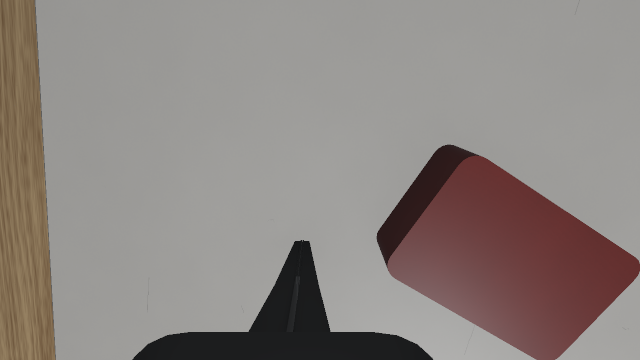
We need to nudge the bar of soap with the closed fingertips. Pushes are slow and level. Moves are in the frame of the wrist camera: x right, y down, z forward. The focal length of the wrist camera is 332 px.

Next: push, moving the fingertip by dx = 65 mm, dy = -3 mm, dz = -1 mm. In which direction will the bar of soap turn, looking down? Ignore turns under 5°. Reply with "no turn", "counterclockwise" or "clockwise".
no turn
